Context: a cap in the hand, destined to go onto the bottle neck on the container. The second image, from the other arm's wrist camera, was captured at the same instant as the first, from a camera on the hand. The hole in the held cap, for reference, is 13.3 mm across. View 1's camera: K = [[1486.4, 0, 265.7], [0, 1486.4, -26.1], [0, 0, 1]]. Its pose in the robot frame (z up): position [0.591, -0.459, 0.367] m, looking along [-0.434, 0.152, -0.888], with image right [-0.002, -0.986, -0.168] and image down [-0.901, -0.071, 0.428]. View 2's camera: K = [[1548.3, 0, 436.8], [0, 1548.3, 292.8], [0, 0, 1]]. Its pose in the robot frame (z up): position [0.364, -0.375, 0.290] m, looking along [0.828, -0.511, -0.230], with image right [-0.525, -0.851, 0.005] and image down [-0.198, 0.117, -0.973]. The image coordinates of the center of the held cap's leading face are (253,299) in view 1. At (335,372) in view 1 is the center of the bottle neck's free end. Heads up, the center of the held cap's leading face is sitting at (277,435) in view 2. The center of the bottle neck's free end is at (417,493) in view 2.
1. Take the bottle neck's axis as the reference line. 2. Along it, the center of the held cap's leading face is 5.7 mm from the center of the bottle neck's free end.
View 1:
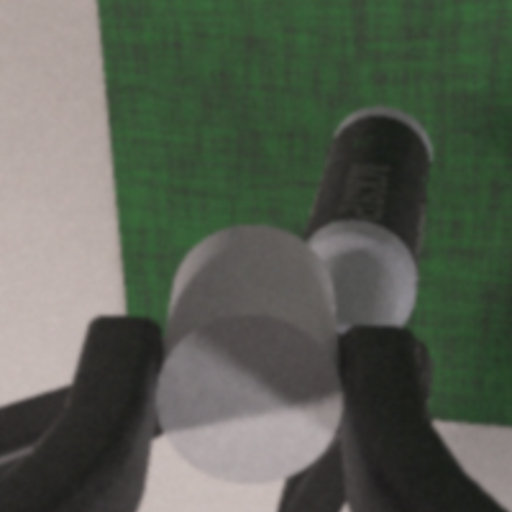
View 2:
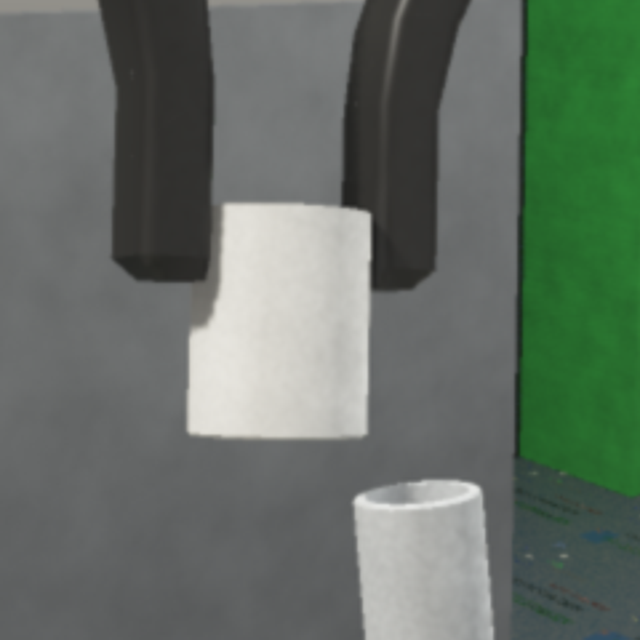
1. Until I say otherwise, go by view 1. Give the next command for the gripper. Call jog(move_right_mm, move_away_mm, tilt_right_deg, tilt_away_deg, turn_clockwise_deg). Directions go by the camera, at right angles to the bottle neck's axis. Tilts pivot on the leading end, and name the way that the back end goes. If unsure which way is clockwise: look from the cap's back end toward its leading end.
jog(10.6, 8.9, -7, 4, 0)
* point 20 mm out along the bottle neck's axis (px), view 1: (314,477)
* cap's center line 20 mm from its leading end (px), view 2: (282,227)
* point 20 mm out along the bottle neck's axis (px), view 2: (399,278)
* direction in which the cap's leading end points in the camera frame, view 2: [-0.02, 1.00, -0.05]
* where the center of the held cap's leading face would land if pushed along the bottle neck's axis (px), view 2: (282,494)
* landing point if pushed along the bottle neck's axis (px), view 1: (261,275)
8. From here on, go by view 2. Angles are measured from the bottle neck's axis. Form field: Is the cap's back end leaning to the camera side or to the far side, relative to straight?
The back end leans 6° to the far side.
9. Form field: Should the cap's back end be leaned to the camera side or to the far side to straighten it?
The back end should be leaned 6° to the camera side.
